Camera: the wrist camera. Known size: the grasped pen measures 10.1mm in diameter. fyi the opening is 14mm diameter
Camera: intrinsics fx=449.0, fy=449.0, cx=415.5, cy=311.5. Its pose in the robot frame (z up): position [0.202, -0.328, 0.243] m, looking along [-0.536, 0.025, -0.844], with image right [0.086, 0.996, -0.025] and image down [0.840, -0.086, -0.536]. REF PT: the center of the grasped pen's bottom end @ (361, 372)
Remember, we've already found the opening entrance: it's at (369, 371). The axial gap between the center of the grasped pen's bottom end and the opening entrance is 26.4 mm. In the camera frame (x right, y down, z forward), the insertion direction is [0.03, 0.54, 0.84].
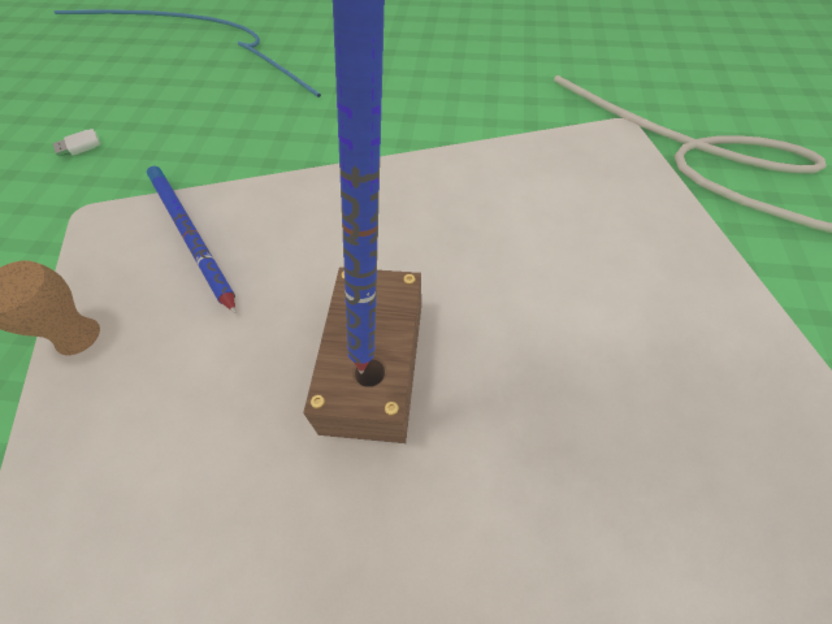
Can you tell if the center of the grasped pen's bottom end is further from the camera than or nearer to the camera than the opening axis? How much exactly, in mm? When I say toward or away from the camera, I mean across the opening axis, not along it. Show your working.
Lower end at (361, 372), opening at (369, 371)
Gap along the axis ≈ 26.4 mm
Pushed straight in, it lands at (369, 397)
Its miss has a component of 24.6 px nearer to the camera
Scale that way ≈ 2.03 px/mm
Offset = 24.6 / 2.03 = 12.1 mm
=> Nearer, 12.1 mm
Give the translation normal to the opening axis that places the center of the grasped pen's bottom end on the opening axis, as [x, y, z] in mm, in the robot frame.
[-12.5, 0.6, 0.0]
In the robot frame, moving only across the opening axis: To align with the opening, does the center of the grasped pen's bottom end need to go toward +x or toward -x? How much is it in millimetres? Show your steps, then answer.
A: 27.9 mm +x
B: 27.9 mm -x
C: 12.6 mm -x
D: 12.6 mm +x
Move to the right ≈ 3.4 mm, along [-0.22, 0.98, 0.00]
Move further from the camera ≈ 12.1 mm, along [-0.98, -0.22, 0.00]
x: 3.4 × -0.22 + 12.1 × -0.98 = -12.6 mm
=> C
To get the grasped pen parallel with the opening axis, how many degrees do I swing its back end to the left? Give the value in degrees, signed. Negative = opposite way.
9
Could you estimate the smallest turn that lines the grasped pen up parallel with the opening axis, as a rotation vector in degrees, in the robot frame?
[7, 10, 0]
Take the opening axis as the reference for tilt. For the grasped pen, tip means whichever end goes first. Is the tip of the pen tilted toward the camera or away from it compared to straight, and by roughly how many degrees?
Toward the camera, 8°
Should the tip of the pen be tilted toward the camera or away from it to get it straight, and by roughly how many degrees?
Away from the camera, 8°
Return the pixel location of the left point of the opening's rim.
(354, 376)
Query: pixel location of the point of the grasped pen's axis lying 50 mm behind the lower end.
(360, 279)
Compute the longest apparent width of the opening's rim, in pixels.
31 px
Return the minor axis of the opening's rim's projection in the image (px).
27 px
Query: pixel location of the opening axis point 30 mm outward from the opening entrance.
(361, 340)
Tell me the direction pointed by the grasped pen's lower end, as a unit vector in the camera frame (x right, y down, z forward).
[-0.08, 0.68, 0.73]
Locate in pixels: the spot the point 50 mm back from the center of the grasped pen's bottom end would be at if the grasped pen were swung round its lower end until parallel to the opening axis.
(340, 302)
